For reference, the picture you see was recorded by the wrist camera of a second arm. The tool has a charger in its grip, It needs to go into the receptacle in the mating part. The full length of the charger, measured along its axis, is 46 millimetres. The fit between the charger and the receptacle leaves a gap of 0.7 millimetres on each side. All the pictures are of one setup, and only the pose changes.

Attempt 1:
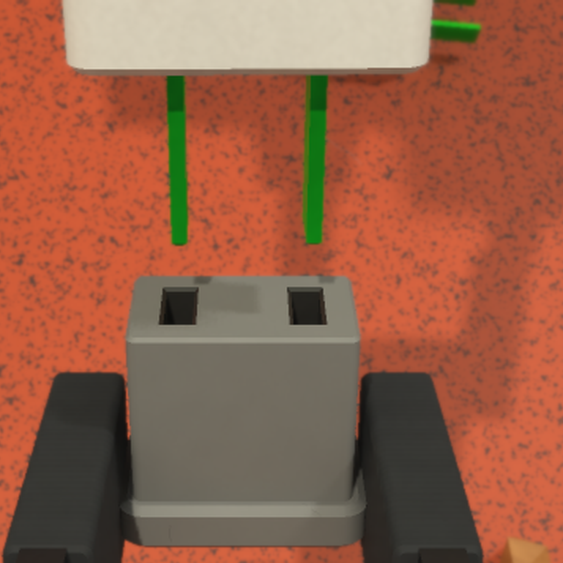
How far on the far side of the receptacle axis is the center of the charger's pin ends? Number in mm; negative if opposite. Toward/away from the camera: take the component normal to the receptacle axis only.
-0.2
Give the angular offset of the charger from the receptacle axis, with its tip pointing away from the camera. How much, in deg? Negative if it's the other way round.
0.0
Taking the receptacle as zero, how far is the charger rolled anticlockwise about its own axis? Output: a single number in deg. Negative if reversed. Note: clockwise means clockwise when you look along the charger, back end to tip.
1.1
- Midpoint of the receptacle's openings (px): (242, 305)
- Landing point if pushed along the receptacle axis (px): (245, 306)
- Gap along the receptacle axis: 7.7 mm

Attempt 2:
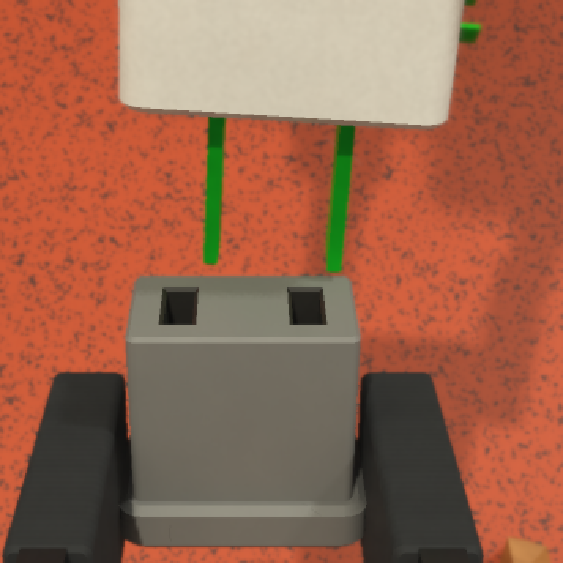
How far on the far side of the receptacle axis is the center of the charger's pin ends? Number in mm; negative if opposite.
8.8
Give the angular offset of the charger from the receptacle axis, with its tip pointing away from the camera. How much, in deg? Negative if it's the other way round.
1.8
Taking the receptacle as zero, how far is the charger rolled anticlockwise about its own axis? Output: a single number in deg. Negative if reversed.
-2.2
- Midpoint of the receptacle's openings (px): (242, 305)
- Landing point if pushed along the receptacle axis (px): (272, 268)
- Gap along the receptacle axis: 1.3 mm

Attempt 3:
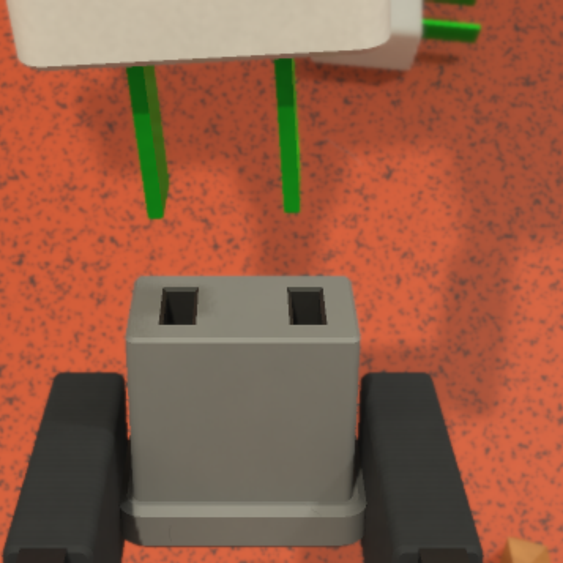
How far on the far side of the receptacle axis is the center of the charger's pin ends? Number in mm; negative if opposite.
-0.5
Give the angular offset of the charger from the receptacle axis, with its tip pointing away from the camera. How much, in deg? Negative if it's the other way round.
9.1
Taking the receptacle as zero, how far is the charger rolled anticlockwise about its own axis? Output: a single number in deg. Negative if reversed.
-2.9
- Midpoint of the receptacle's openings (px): (242, 305)
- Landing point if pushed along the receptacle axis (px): (226, 307)
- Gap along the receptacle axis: 11.2 mm

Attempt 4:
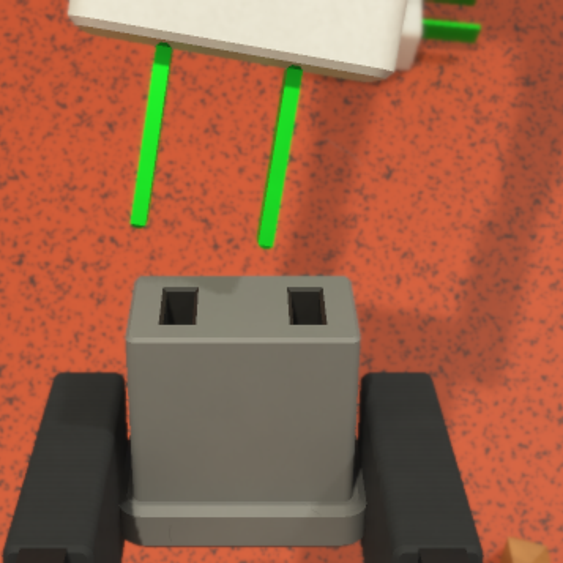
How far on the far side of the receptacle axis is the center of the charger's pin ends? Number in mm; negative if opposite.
4.7
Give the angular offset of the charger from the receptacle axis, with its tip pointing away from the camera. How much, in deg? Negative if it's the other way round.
-18.1
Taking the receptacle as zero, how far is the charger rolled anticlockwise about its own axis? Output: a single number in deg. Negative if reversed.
0.0
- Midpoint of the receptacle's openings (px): (242, 305)
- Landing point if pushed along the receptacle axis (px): (202, 285)
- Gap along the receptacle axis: 5.4 mm

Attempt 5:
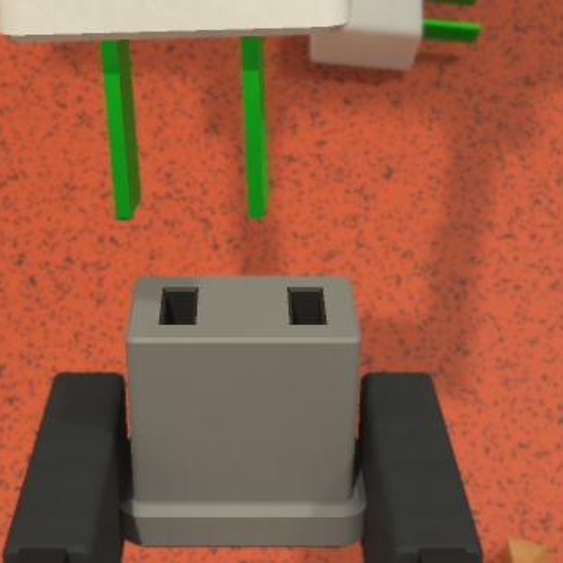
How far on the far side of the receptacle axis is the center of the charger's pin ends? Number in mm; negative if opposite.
2.1
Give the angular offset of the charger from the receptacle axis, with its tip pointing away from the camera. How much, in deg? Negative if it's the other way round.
-5.1
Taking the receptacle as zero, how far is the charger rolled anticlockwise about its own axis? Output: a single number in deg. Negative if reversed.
-5.1
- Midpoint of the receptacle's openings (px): (242, 305)
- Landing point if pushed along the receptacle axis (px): (195, 296)
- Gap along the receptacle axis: 9.2 mm

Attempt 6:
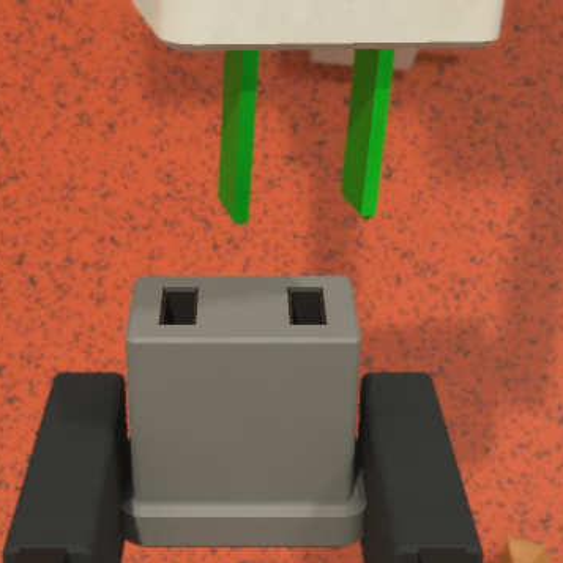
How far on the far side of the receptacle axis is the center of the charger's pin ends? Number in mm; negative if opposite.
2.4
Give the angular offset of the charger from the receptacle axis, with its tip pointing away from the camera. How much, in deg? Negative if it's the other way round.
-0.7
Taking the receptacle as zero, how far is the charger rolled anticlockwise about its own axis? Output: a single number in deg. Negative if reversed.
14.4
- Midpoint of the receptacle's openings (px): (242, 305)
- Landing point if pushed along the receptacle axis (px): (293, 295)
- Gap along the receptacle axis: 9.1 mm

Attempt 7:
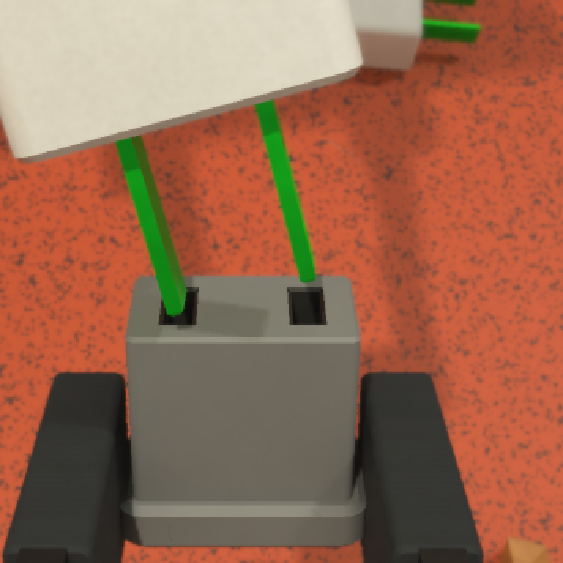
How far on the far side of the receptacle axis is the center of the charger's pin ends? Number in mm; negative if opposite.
-5.2
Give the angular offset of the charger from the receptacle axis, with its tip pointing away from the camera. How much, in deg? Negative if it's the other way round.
-8.1
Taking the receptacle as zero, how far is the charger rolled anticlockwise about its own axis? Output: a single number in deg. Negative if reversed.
-0.1
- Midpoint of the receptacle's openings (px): (242, 305)
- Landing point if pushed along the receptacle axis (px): (243, 329)
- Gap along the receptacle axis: 4.2 mm

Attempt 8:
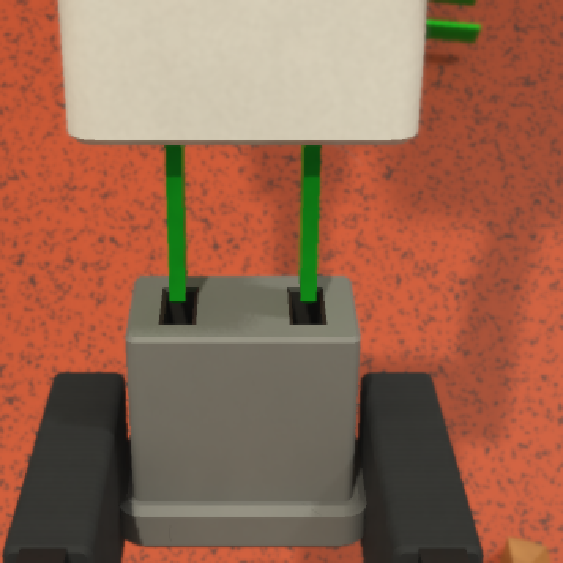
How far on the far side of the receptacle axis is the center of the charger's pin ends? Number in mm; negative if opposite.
0.0
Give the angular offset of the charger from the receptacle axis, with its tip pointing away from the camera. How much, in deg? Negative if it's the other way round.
0.0
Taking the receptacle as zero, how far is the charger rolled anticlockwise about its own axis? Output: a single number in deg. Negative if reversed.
0.0
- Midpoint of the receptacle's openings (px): (242, 305)
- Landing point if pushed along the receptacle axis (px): (242, 305)
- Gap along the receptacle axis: 1.6 mm
